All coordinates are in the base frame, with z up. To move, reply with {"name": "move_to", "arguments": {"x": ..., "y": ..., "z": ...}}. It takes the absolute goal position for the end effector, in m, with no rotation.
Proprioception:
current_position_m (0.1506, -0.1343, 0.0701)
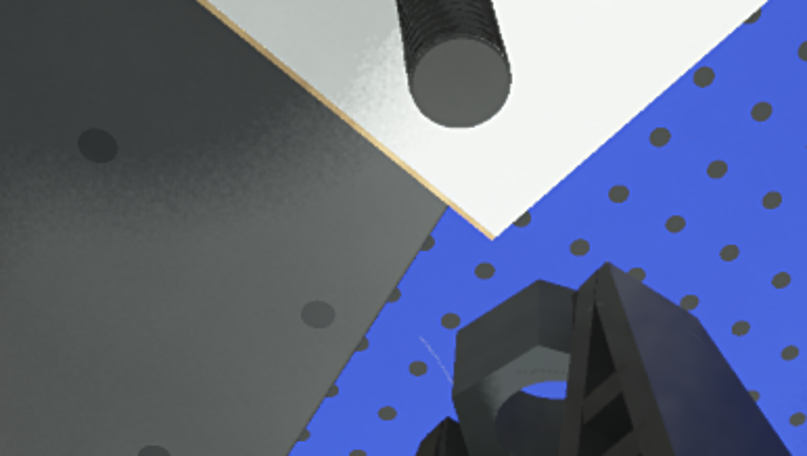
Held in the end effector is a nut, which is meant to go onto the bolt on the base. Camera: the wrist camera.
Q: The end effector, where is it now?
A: (0.1506, -0.1343, 0.0701)
